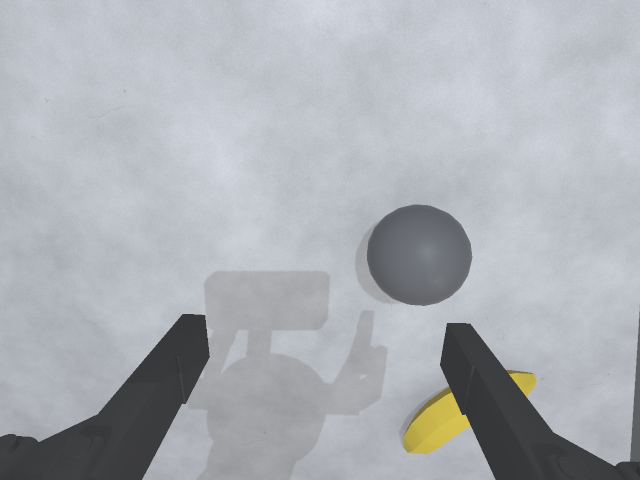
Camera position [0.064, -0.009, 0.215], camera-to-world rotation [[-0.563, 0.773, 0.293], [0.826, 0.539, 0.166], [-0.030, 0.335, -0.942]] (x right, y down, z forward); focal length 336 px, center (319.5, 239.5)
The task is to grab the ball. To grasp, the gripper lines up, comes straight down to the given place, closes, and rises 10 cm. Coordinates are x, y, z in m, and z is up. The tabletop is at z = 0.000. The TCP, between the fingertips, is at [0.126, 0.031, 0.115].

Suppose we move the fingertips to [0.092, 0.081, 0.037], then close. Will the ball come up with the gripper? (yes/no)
yes

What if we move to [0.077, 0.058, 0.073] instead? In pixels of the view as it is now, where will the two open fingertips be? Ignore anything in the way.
[343, 233] and [532, 238]

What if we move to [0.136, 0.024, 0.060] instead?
[223, 278] and [385, 283]

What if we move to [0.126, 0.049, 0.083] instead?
[267, 312] and [451, 319]

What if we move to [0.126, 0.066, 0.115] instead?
[291, 383] and [517, 391]

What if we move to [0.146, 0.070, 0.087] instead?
[280, 370] and [457, 377]

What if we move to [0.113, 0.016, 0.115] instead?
[186, 288] and [434, 296]

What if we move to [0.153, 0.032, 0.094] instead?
[197, 352] and [386, 358]
